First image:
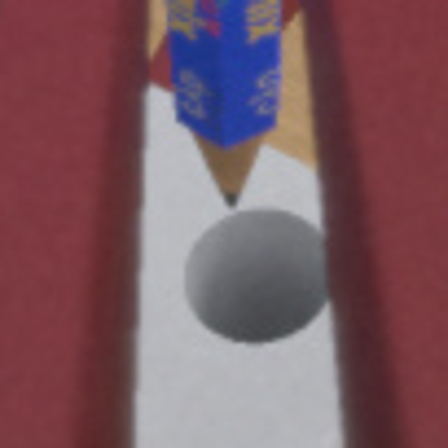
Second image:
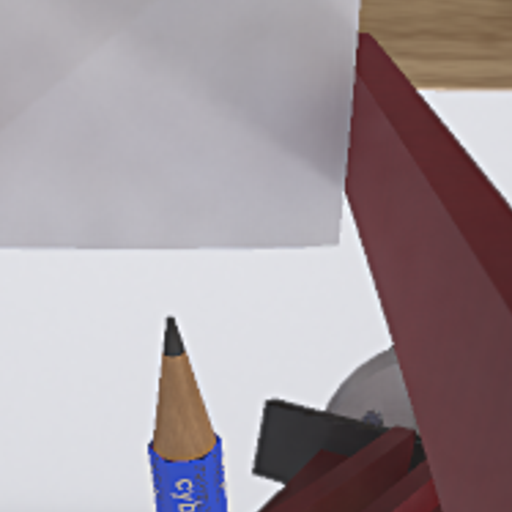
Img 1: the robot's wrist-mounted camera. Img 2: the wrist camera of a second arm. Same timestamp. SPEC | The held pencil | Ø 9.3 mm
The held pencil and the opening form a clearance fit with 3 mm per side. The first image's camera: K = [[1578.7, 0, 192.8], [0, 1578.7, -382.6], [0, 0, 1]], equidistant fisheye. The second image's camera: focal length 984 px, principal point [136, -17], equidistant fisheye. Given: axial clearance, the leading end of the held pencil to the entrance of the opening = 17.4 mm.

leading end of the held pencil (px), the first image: [231, 203]
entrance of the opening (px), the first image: [258, 274]
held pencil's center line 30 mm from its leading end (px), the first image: [226, 25]
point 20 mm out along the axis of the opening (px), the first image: [229, 186]
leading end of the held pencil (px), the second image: [170, 317]
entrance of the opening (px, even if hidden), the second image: [171, 190]
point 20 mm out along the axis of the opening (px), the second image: [168, 337]
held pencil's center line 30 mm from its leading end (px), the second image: [191, 504]
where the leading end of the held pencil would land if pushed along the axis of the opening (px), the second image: [172, 188]
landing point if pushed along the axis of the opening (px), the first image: [257, 278]

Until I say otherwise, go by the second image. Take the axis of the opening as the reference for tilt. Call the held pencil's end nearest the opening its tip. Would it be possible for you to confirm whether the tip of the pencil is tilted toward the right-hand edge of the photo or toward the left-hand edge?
It is tilted toward the left-hand edge.

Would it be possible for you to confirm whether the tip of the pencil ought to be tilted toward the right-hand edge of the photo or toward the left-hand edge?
It ought to be tilted toward the right-hand edge.

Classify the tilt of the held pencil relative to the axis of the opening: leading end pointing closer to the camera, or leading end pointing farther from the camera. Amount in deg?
farther, 4°
